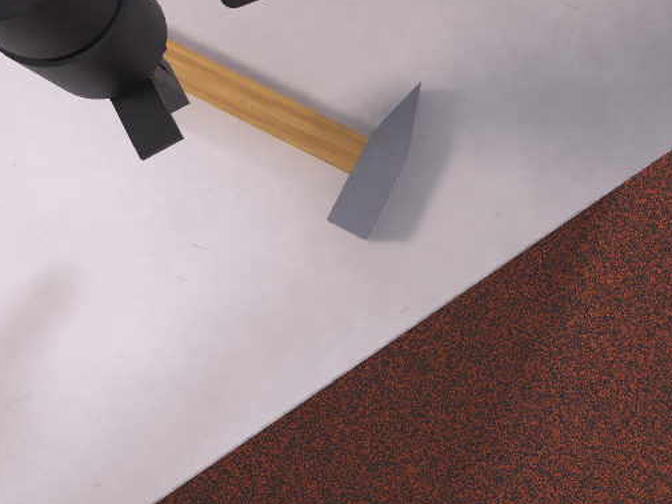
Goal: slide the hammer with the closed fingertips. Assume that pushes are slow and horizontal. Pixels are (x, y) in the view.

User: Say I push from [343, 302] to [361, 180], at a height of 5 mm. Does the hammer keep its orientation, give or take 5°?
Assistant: Yes.
